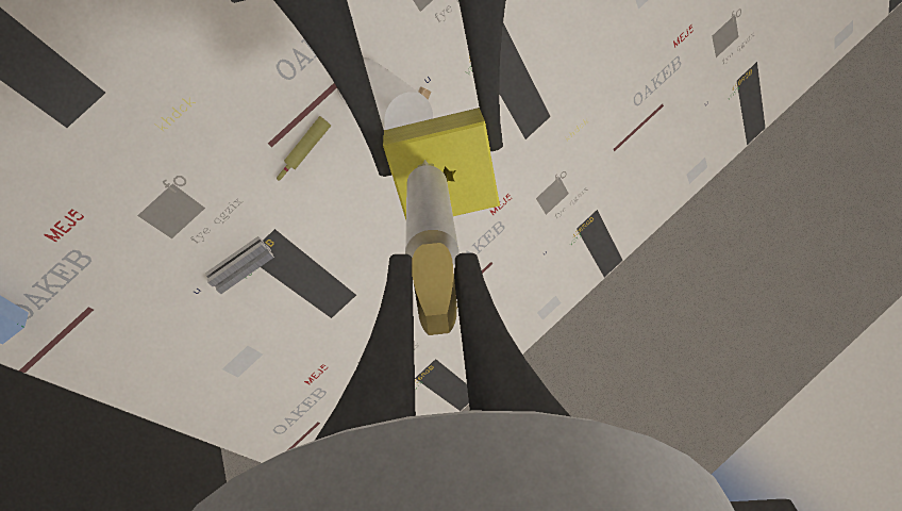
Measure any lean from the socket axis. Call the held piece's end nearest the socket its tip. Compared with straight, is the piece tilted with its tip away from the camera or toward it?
It's tilted with its tip toward the camera.
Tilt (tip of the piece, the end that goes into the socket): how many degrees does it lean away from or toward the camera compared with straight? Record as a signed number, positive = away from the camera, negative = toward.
-2.3°
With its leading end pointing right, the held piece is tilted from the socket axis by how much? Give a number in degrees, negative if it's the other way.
+0.9
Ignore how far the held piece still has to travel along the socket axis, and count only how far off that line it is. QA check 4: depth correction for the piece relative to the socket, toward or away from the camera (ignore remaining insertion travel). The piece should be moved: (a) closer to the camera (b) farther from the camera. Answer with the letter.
b
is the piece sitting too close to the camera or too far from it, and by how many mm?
too close to the camera, 6 mm
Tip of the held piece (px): (425, 166)
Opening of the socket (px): (447, 175)
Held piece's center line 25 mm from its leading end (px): (428, 202)
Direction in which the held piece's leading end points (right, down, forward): [-0.08, -0.58, 0.81]
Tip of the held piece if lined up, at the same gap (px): (447, 178)
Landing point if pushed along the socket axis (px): (425, 163)
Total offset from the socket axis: 9 mm
